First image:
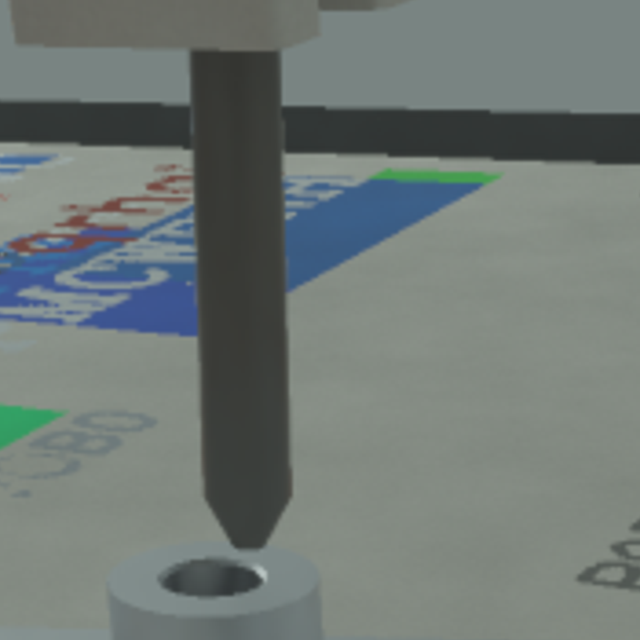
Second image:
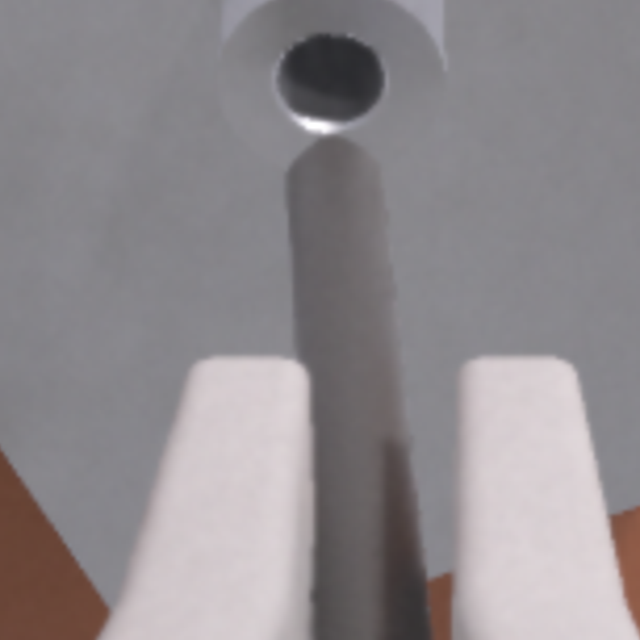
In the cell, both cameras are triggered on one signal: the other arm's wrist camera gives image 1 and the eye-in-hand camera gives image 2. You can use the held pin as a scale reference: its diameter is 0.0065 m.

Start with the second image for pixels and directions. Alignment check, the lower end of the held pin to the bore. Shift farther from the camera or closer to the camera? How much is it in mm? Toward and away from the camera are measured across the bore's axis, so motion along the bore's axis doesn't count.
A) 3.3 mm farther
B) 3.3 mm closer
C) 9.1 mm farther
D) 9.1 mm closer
B
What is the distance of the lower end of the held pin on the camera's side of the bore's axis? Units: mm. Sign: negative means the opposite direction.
-3.3
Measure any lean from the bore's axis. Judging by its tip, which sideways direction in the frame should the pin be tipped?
Right
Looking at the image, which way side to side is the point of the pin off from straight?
Left
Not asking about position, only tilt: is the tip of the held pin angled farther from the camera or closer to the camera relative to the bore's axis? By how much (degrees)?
0°
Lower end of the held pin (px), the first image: (248, 546)
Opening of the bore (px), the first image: (212, 577)
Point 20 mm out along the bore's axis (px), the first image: (195, 318)
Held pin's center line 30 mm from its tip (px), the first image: (237, 142)
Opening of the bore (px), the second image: (330, 82)
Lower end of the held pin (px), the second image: (331, 147)
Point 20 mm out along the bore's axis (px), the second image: (325, 262)
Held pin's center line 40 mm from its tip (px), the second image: (366, 560)
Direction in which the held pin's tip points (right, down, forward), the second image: [-0.11, -0.48, 0.87]
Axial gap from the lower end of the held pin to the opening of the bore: 3.0 mm
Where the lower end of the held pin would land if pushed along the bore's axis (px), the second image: (332, 122)
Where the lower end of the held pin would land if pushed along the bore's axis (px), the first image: (251, 584)
